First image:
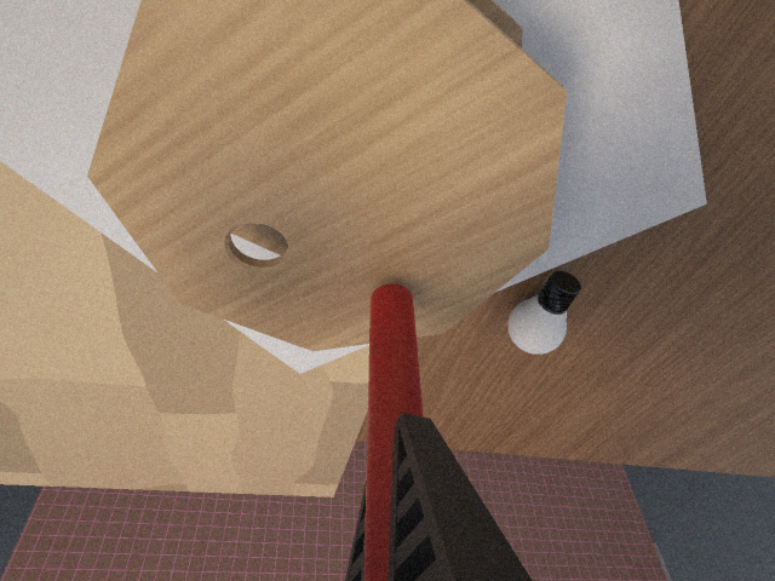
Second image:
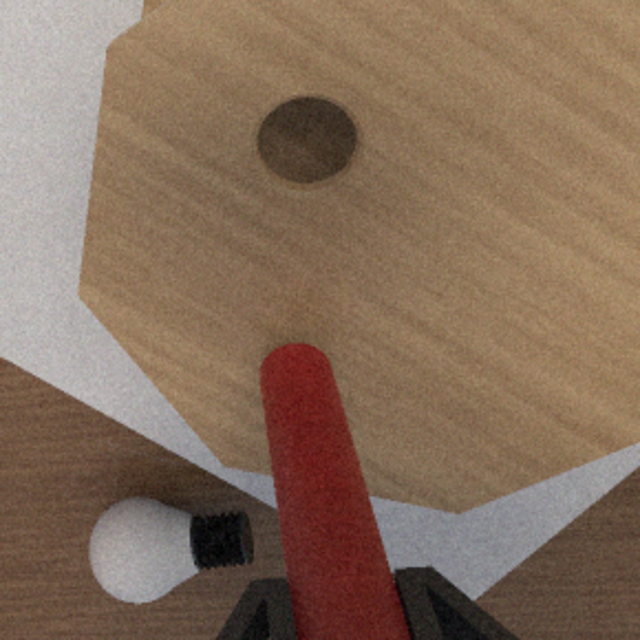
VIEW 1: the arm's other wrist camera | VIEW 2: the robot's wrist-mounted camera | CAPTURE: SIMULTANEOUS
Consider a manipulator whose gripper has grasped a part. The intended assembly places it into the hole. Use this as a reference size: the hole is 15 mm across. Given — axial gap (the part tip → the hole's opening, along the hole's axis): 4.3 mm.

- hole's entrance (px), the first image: (258, 248)
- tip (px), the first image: (391, 300)
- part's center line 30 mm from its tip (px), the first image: (394, 385)
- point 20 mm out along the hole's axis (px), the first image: (245, 307)
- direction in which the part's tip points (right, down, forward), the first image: [-0.01, -0.63, 0.78]
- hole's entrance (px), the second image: (307, 147)
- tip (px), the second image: (295, 374)
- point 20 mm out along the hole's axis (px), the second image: (310, 206)
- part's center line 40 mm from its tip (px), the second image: (334, 557)
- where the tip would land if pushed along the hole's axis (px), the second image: (295, 359)
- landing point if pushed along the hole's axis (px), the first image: (390, 289)
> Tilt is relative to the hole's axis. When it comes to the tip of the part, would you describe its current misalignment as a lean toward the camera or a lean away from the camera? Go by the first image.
Away
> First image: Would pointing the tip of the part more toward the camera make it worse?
No
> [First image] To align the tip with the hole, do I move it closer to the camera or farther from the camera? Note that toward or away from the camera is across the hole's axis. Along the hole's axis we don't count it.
closer
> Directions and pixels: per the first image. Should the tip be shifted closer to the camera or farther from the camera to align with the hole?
closer
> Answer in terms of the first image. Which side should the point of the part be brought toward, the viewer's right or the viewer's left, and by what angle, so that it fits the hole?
The viewer's left, 3°
